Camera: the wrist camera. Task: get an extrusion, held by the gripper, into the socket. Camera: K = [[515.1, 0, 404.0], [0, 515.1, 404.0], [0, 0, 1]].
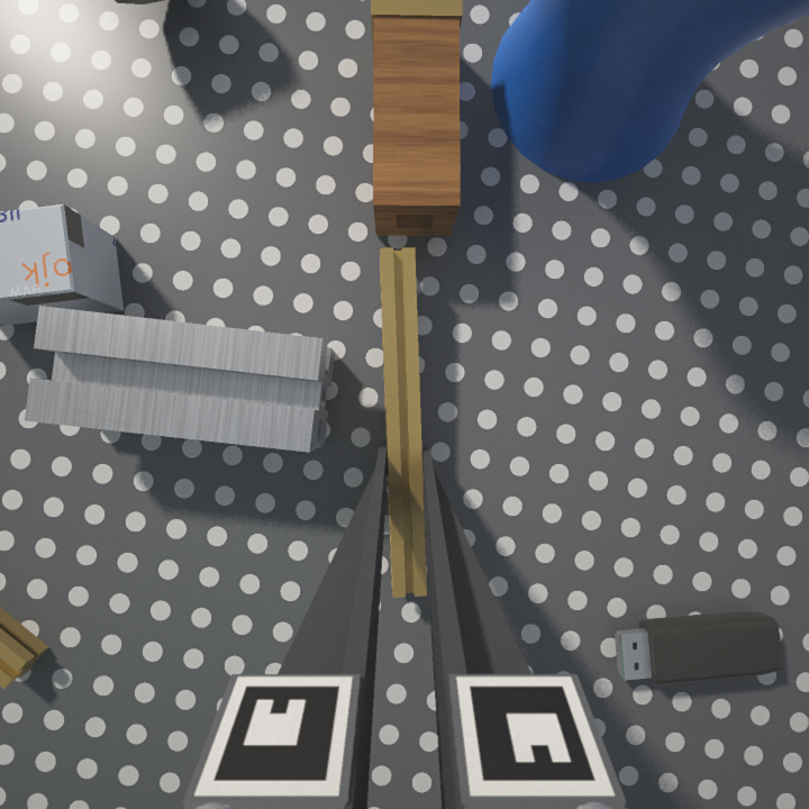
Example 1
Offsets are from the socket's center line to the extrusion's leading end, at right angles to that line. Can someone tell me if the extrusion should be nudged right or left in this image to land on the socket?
It should be nudged right.
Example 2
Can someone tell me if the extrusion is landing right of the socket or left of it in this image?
It's landing left of it.
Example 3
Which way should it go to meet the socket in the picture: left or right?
Right
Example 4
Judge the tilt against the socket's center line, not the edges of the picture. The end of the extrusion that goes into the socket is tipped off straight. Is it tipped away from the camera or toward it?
toward
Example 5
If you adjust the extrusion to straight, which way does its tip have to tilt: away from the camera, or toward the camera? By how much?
Away from the camera, 3 degrees
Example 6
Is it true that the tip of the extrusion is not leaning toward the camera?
No
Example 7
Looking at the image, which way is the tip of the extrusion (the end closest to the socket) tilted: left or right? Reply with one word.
left
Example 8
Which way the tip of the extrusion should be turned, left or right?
It should be turned to the right.
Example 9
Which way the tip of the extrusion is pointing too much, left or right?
It points too much to the left.
